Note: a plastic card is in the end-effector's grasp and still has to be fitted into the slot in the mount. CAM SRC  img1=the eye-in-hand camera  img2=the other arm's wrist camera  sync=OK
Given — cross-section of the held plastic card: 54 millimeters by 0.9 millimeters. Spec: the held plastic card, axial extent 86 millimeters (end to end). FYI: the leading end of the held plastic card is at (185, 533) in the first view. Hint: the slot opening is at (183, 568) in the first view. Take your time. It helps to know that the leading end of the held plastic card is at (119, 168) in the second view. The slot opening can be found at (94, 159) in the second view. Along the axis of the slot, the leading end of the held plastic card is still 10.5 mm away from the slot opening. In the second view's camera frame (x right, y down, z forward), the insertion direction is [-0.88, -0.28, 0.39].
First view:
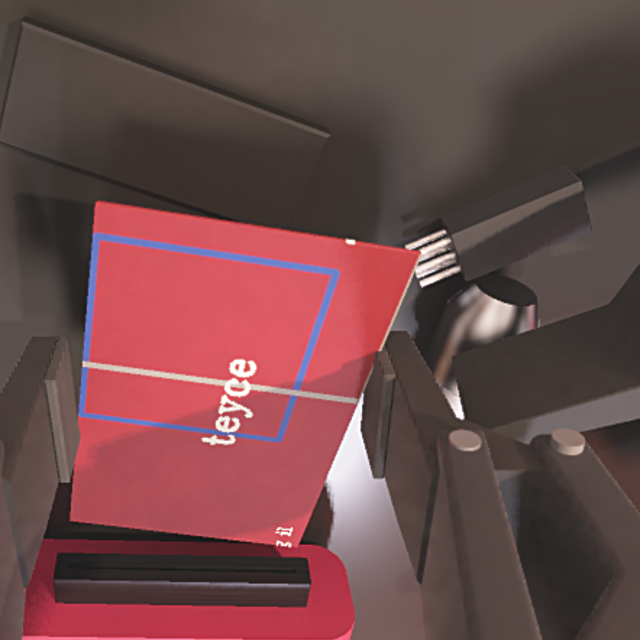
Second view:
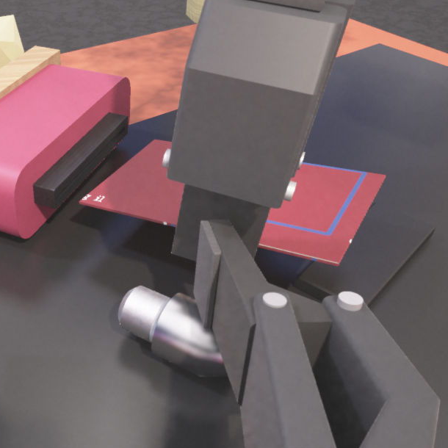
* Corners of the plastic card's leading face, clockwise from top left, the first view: (76, 518), (291, 544), (291, 547), (75, 521)
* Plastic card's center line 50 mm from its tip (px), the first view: (222, 383)
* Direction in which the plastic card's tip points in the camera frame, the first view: [-0.17, 0.72, 0.67]
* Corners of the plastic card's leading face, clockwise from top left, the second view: (80, 199), (152, 140), (152, 142), (81, 201)
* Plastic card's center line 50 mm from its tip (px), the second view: (247, 193)
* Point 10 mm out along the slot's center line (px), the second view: (118, 164)
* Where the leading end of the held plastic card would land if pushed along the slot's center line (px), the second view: (94, 162)
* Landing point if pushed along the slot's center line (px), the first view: (183, 562)
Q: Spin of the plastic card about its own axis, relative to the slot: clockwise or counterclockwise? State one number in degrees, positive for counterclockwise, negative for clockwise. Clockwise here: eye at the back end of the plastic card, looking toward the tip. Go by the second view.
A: -2
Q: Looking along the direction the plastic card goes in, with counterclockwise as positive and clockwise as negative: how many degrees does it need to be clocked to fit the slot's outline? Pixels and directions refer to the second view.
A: 2°
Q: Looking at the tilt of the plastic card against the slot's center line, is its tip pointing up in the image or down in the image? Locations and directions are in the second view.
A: Down
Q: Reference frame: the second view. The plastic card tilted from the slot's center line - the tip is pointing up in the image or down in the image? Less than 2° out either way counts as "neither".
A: Down
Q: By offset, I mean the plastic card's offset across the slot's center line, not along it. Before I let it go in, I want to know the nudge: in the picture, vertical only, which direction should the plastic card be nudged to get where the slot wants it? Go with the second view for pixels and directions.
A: Up
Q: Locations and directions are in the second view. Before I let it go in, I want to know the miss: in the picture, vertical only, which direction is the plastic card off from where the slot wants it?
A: Down
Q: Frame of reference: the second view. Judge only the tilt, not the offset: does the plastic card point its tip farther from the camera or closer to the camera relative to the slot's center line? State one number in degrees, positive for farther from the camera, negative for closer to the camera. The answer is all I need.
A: +10
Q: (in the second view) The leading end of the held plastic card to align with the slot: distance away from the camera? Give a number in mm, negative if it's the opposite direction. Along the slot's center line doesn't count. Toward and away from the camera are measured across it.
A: -1
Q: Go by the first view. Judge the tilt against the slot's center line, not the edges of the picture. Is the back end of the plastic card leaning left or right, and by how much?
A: Right, 7°
